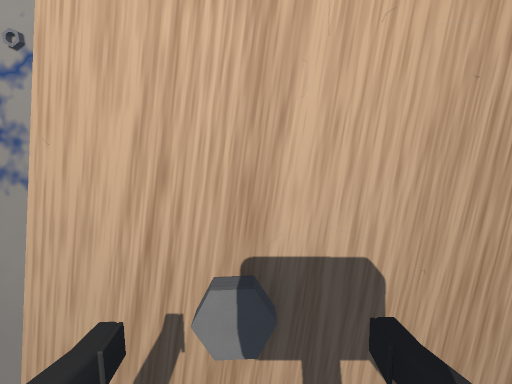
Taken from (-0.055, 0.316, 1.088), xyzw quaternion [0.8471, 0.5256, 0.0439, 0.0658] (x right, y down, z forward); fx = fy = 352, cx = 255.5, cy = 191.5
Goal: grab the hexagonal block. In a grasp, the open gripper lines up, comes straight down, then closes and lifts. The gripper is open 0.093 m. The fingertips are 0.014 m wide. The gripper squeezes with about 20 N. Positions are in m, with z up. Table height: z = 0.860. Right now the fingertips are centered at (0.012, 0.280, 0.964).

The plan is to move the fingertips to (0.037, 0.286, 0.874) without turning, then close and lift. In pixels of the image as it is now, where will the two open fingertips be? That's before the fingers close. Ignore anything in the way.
(203, 287) and (348, 285)

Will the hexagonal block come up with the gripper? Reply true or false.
false

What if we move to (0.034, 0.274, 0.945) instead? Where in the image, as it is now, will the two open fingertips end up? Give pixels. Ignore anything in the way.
(154, 360) and (364, 356)

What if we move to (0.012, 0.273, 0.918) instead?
(145, 292) and (327, 289)

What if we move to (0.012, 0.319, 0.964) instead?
(216, 295) and (464, 290)

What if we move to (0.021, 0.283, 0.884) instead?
(185, 273) and (338, 271)
